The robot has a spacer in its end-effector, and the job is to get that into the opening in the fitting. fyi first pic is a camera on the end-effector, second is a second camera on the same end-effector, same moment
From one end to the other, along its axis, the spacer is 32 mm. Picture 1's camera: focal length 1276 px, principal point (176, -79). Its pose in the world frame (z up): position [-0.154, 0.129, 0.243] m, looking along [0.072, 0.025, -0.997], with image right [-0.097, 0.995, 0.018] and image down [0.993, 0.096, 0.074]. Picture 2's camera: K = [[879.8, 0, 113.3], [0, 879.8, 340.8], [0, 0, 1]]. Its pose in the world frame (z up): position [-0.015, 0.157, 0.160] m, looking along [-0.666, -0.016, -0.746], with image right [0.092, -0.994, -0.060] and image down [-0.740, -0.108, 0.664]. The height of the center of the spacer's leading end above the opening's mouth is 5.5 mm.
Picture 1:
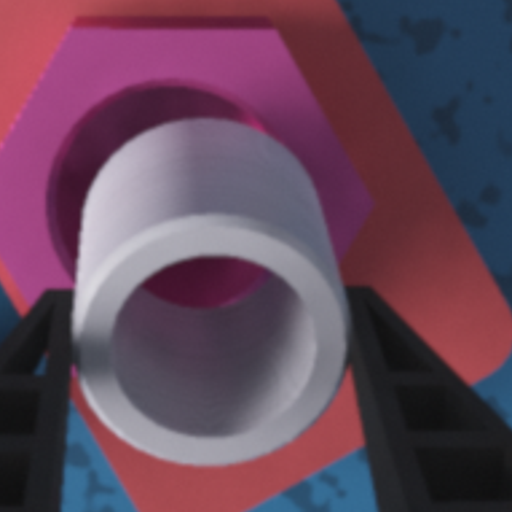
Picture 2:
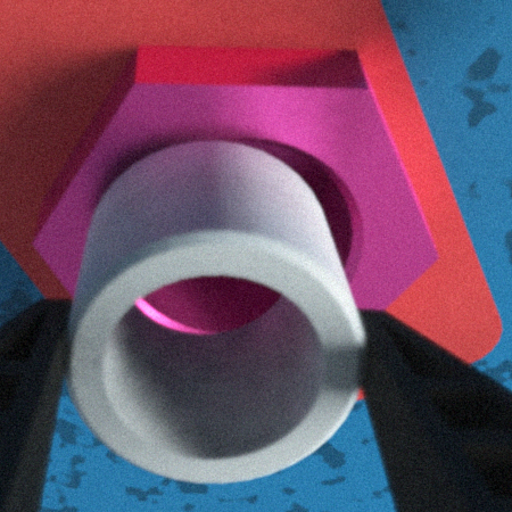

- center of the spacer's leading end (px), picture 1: (202, 230)
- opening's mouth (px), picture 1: (172, 204)
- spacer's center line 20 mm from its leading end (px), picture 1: (208, 300)
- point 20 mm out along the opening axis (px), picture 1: (174, 245)
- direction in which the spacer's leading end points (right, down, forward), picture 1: [-0.02, -0.25, 0.97]
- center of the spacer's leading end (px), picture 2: (206, 258)
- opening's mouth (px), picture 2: (233, 250)
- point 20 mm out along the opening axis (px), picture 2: (239, 334)
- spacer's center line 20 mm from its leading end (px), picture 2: (210, 325)
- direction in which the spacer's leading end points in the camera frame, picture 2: [0.06, -0.52, 0.85]
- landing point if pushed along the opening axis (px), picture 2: (205, 237)
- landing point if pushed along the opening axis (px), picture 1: (201, 219)
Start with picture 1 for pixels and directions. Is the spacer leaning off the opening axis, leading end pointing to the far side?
no
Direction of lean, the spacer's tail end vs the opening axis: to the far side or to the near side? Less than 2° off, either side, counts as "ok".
far side
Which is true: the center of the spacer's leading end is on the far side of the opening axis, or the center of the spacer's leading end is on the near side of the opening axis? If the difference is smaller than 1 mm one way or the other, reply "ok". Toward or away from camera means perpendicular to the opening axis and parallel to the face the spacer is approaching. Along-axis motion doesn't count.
far side
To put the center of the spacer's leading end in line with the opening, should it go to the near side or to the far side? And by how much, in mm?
2.8 mm to the near side
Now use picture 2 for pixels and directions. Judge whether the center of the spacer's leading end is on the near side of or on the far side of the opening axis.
near side
